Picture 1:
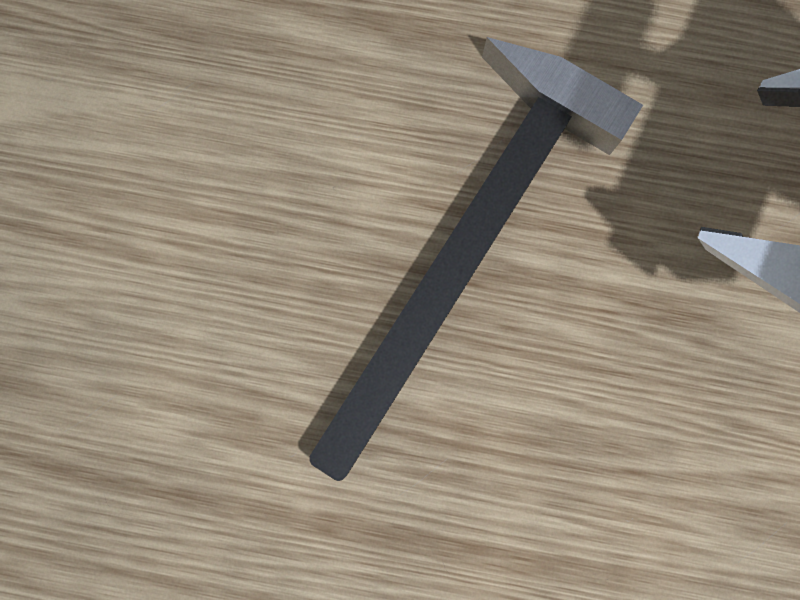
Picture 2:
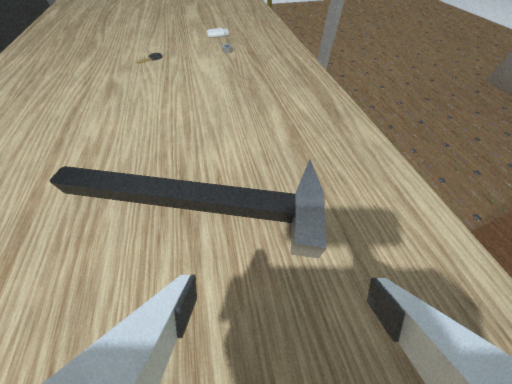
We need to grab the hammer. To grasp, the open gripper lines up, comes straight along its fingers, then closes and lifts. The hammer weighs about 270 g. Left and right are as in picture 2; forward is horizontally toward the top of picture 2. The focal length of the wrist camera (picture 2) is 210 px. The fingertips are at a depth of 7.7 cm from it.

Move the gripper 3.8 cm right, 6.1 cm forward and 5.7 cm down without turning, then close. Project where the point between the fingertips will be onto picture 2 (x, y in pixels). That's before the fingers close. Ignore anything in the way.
[319, 216]

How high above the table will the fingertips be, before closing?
1.9 cm

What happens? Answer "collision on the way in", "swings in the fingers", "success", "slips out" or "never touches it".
success

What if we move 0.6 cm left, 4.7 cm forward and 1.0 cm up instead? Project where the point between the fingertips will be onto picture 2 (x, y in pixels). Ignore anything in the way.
[264, 171]

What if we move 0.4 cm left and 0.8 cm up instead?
[273, 282]
